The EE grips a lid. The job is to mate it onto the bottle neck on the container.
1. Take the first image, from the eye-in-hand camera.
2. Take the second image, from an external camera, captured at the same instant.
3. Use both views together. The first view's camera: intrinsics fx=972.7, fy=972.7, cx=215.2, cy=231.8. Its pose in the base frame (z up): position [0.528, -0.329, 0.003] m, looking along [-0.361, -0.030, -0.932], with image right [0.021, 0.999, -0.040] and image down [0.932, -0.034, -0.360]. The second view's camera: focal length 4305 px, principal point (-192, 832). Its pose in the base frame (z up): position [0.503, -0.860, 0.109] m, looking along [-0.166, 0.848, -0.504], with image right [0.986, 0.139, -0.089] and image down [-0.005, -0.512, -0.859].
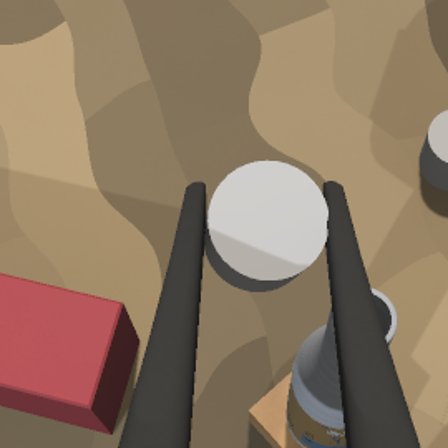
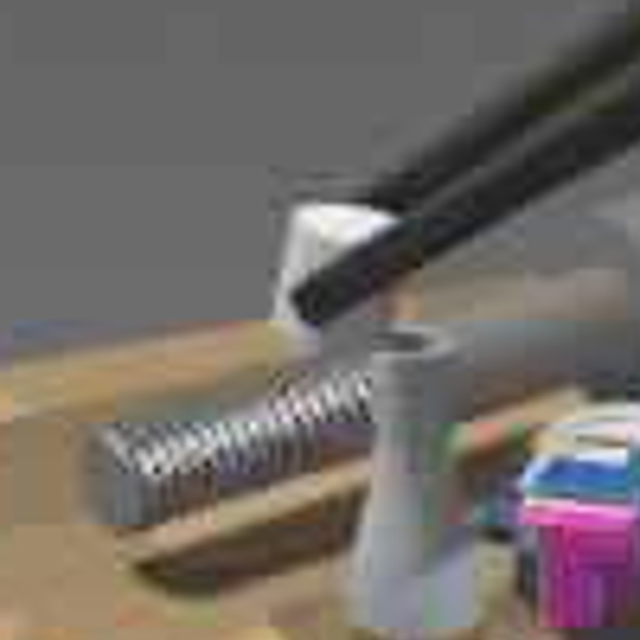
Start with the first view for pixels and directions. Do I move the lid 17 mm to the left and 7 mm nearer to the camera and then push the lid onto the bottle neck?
No. That move goes the wrong way. Swing the lid's back end 7° to the left and 11° further from the camera, pivoting on its leading end. Shift the lid 17 mm to the right and 7 mm nearer to the camera. Then slide it straight on.
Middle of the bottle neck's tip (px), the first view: (363, 318)
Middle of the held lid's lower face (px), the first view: (257, 238)
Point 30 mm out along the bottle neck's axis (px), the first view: (388, 250)
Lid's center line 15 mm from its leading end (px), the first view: (268, 220)
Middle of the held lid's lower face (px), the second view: (331, 332)
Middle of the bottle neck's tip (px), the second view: (411, 343)
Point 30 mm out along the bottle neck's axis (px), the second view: (407, 139)
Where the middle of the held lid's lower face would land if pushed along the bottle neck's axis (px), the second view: (333, 394)
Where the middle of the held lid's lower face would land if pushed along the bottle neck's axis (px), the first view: (257, 258)
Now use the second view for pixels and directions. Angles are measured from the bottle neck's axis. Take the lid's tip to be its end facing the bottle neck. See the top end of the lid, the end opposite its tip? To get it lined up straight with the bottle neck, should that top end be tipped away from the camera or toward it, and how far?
Toward the camera, 5 degrees.
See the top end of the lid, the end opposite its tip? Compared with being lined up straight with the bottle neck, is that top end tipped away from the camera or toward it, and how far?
Away from the camera, 5 degrees.
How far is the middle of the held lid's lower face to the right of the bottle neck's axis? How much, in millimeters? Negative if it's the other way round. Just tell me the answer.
-11
